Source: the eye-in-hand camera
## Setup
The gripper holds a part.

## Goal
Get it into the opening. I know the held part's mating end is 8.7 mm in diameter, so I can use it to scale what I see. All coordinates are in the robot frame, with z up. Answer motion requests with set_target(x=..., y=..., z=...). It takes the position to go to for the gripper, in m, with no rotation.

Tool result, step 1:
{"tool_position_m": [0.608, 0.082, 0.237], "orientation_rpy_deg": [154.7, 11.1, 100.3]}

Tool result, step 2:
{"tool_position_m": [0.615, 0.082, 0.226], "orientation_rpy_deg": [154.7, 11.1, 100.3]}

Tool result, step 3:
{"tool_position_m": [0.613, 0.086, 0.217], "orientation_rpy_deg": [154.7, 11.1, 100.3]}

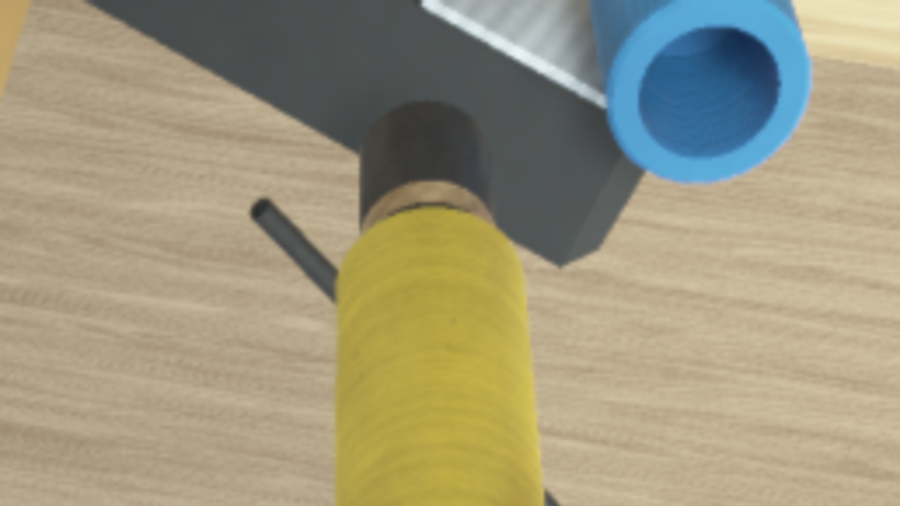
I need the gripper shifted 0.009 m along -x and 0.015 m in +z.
set_target(x=0.604, y=0.086, z=0.232)
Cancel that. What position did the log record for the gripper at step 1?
[0.608, 0.082, 0.237]
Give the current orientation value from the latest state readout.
[154.7, 11.1, 100.3]
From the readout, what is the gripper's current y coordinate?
0.086
